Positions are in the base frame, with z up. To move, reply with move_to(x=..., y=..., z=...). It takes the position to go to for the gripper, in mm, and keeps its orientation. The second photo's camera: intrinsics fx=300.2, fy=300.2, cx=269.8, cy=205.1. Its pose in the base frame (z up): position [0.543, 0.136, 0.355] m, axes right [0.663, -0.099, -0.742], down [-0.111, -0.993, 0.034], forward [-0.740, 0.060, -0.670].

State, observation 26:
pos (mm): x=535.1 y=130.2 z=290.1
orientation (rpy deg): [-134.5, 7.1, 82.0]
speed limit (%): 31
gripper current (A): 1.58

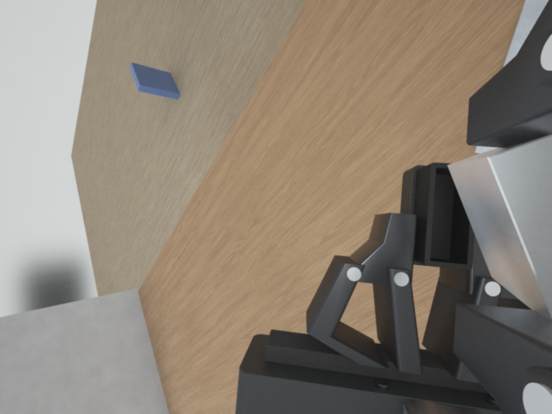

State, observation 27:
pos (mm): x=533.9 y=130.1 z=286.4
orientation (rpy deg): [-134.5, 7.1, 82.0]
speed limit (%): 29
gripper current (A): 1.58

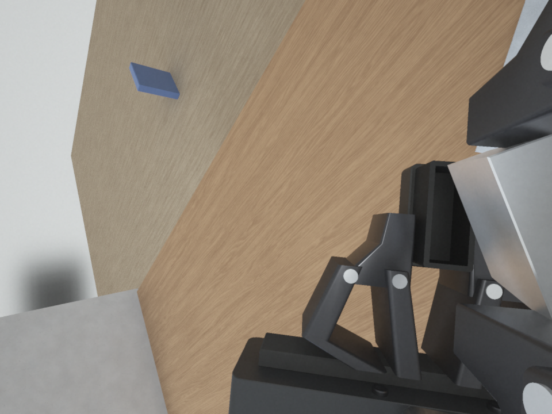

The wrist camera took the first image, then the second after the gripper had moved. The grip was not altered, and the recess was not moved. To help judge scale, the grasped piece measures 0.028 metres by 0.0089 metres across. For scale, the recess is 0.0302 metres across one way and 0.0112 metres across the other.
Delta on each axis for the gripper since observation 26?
x=-1.2 y=-0.1 z=-3.7
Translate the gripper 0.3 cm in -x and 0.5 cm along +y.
move_to(x=530.9, y=135.1, z=286.4)
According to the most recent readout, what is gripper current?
1.58 A
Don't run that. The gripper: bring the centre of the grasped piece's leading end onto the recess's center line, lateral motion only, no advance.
move_to(x=535.8, y=130.0, z=284.7)
